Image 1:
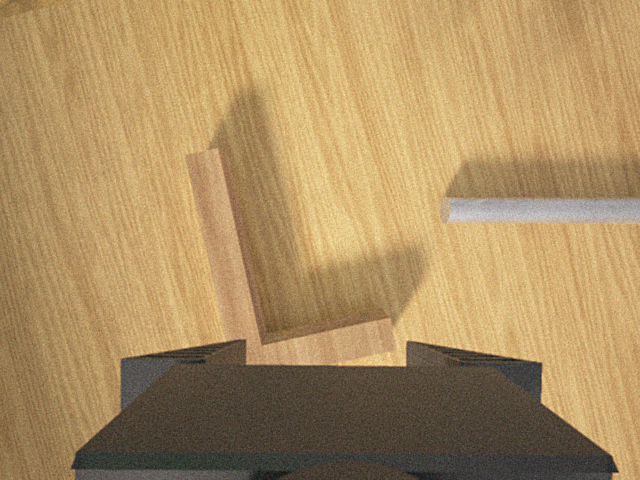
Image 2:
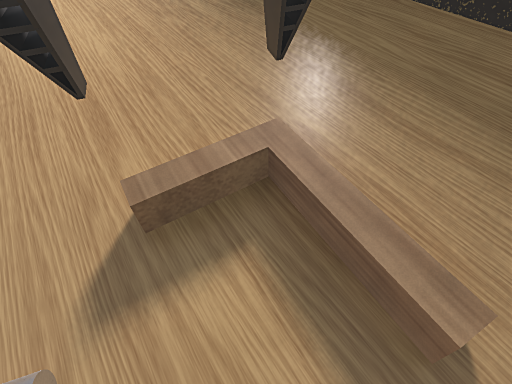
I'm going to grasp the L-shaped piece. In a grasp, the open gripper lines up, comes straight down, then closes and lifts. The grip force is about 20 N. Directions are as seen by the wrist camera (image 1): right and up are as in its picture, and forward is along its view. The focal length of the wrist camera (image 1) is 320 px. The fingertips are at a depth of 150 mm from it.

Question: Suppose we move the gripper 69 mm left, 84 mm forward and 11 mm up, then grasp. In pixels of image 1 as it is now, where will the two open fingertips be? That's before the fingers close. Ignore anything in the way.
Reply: (178, 296) and (280, 297)

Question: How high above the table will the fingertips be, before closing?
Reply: 13 mm

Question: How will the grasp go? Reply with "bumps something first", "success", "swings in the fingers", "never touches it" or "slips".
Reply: success
